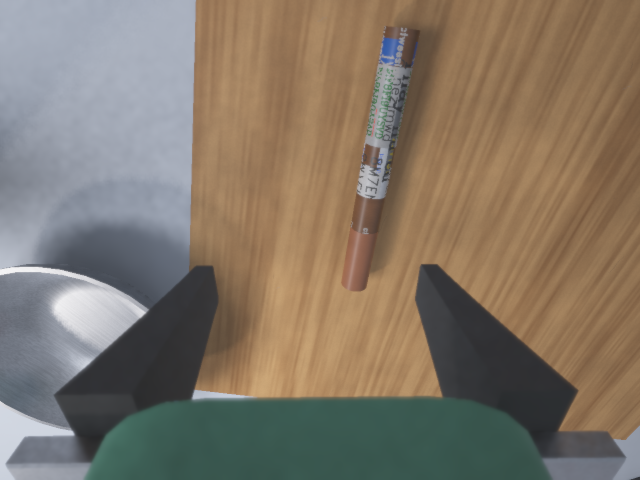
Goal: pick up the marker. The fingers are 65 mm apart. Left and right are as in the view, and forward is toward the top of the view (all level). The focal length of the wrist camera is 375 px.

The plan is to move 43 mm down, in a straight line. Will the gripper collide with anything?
No

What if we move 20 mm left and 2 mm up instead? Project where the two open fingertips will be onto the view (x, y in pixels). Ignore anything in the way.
(151, 287) and (356, 286)

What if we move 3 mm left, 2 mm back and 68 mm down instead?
(242, 202) and (377, 201)
